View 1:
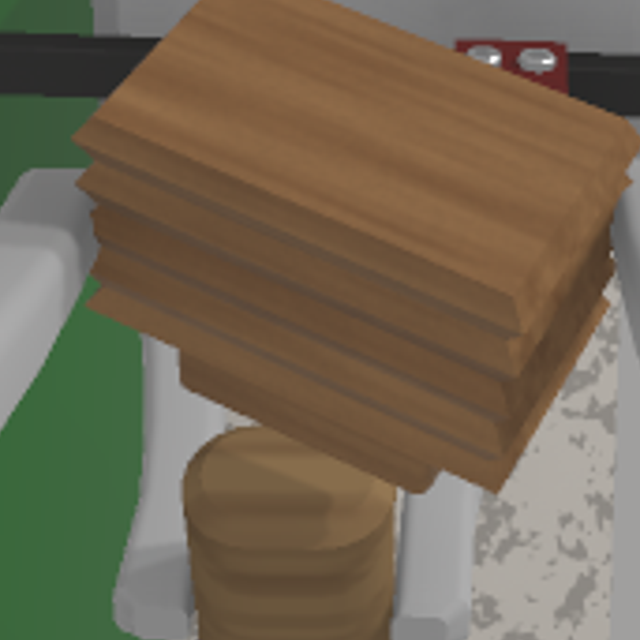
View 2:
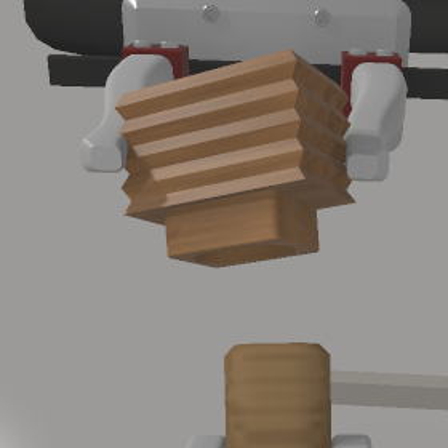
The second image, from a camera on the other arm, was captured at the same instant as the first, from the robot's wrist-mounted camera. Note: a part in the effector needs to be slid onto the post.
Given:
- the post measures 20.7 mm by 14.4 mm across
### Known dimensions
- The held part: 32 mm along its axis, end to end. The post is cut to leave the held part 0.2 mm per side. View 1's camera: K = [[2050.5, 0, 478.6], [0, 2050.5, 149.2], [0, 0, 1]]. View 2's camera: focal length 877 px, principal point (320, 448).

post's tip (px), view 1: (288, 473)
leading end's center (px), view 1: (347, 369)
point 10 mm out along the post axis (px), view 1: (284, 410)
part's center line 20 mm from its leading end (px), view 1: (357, 219)
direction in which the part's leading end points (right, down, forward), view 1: [-0.09, 0.70, 0.71]
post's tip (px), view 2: (276, 345)
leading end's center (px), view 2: (244, 254)
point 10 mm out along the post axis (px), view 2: (275, 293)
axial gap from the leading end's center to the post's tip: 18 mm
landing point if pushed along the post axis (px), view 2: (246, 345)
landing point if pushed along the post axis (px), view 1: (349, 484)

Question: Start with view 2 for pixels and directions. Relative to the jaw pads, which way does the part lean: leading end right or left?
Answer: right

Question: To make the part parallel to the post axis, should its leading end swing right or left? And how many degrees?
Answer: 3° left

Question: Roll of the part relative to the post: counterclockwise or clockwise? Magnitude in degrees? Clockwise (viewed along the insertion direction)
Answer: 26° clockwise

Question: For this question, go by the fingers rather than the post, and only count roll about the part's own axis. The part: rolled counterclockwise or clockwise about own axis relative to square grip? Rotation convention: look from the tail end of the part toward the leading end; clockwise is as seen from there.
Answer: clockwise

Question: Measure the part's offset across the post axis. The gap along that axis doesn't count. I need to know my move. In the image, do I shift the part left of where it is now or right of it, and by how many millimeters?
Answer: Right of it, 6 mm

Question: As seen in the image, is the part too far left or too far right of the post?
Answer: Too far left

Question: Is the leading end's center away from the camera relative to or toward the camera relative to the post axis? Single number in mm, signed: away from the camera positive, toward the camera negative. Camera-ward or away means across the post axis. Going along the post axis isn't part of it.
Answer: 1

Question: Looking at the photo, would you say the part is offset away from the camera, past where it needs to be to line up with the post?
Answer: Yes
